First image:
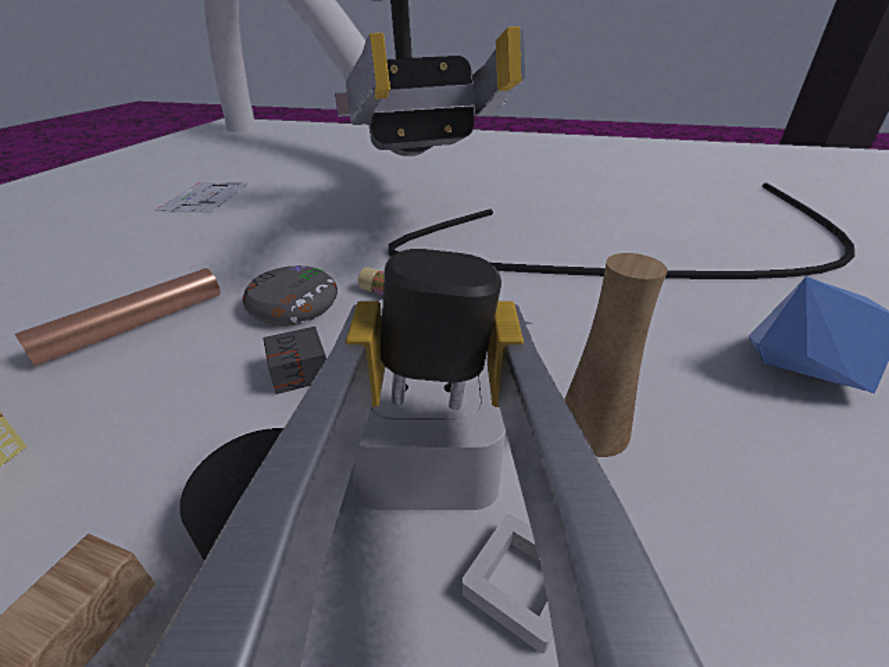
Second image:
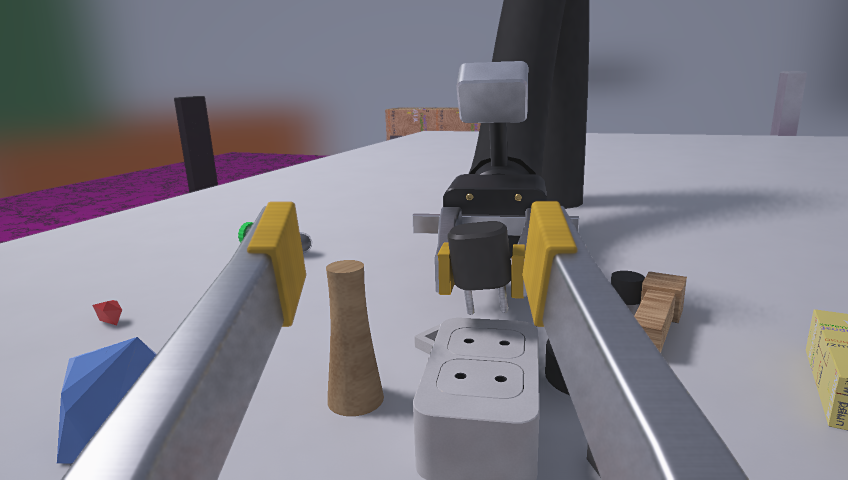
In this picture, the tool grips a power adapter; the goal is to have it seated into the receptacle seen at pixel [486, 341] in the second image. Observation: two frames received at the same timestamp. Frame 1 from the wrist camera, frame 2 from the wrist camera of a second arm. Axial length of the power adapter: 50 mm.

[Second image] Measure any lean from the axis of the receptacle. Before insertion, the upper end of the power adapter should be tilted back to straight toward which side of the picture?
Right
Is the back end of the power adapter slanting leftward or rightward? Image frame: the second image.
It slants leftward.
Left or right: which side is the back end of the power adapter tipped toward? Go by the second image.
Left
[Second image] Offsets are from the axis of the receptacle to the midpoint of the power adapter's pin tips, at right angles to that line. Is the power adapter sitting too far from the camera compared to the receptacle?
Yes
